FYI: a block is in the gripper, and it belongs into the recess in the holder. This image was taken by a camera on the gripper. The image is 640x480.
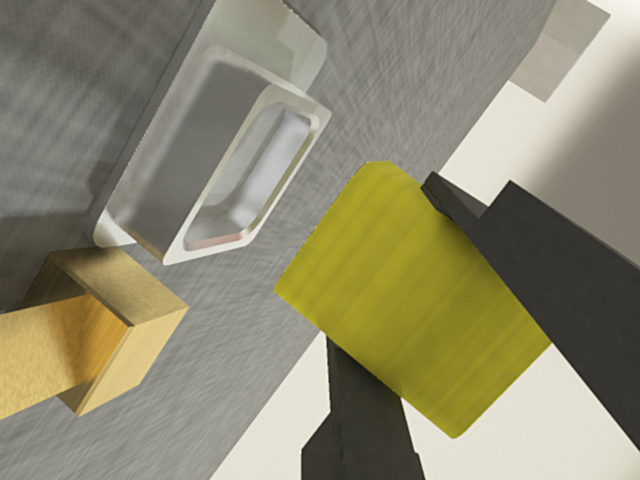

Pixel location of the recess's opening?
(257, 180)
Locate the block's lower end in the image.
(335, 222)
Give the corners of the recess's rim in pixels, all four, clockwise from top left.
(265, 102), (321, 123), (251, 234), (178, 249)
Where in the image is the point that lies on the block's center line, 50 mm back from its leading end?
(460, 320)
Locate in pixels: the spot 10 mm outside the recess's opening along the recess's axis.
(280, 197)
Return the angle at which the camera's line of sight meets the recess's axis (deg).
70°
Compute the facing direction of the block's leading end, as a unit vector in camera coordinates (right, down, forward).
[-0.77, -0.62, 0.14]
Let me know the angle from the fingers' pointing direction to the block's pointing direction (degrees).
68°
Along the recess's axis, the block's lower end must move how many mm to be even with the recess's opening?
28.8 mm
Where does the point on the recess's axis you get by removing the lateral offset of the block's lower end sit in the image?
(325, 231)
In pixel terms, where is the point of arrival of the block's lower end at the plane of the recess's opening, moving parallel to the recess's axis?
(267, 171)
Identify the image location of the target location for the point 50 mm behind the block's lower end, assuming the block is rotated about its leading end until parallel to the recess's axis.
(463, 317)
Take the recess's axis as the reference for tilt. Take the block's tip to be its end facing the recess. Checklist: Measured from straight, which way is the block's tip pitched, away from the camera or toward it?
The tip is pitched 2° toward the camera.
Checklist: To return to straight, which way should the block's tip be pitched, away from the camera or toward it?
The tip should be pitched 2° away from the camera.
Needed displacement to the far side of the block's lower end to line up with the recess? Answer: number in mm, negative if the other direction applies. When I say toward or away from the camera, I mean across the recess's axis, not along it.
-2.8
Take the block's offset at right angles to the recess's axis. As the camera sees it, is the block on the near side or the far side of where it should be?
the far side
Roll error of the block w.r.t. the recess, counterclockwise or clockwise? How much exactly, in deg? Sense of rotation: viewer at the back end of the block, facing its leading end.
counterclockwise, 2°
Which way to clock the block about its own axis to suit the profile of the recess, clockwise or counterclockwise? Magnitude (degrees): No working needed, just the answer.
clockwise, 2°
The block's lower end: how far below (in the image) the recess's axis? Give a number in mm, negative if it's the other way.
-4.4
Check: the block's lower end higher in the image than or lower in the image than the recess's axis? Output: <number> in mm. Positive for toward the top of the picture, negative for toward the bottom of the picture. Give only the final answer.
+4.4
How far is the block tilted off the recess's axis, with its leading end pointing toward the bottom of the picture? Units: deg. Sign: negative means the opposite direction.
-1
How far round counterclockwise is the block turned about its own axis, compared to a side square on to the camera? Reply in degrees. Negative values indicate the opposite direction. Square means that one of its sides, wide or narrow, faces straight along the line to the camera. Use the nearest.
+15
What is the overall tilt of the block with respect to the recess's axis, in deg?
3°
